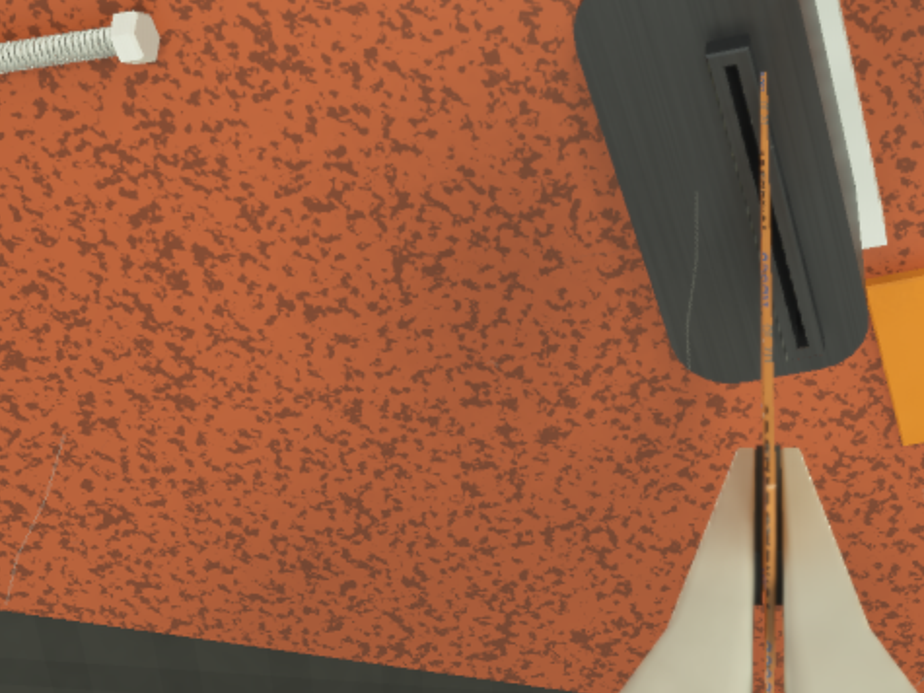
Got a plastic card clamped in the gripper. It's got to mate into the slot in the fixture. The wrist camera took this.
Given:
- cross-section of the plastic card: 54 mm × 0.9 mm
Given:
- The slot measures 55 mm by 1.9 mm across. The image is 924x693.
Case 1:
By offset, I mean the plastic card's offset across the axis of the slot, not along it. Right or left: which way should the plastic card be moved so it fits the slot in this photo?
right
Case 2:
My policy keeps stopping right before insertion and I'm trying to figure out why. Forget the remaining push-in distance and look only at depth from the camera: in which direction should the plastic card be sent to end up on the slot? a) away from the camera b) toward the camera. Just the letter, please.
a
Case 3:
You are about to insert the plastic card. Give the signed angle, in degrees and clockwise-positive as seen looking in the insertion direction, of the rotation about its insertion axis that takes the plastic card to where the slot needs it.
-12°
